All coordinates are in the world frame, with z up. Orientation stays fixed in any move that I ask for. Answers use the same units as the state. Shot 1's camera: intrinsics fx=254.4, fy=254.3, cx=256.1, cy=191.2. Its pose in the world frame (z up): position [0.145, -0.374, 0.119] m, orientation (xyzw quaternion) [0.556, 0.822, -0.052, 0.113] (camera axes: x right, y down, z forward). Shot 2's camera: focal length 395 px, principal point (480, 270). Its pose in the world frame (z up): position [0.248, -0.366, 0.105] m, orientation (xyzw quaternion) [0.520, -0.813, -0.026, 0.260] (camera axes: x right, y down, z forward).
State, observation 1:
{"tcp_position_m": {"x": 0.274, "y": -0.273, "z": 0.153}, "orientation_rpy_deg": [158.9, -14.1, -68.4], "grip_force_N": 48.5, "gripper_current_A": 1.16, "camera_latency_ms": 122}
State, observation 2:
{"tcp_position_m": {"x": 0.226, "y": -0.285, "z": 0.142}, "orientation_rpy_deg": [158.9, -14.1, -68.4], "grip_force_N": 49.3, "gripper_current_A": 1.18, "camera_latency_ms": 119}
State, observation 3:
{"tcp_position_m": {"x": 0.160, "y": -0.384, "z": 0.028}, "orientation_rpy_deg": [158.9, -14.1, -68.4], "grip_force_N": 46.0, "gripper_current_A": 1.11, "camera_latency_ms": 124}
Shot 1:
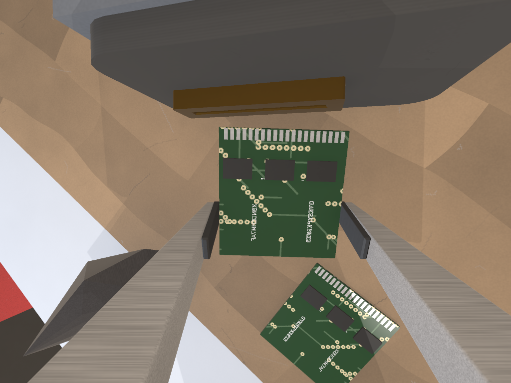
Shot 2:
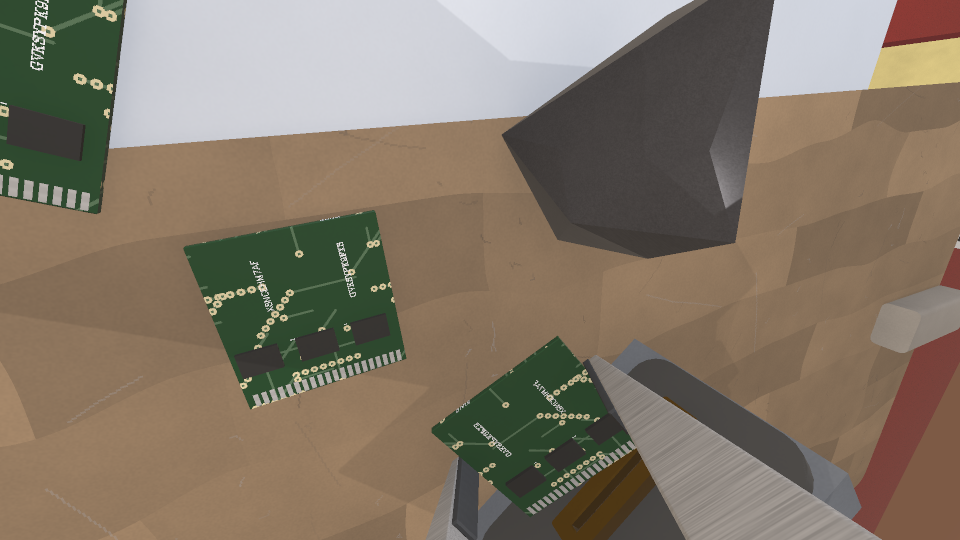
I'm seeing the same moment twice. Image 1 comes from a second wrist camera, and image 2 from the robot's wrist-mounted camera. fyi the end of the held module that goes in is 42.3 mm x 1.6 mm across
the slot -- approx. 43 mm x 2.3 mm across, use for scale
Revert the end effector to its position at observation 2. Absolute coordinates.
{"x": 0.226, "y": -0.285, "z": 0.142}

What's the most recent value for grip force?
46.0 N
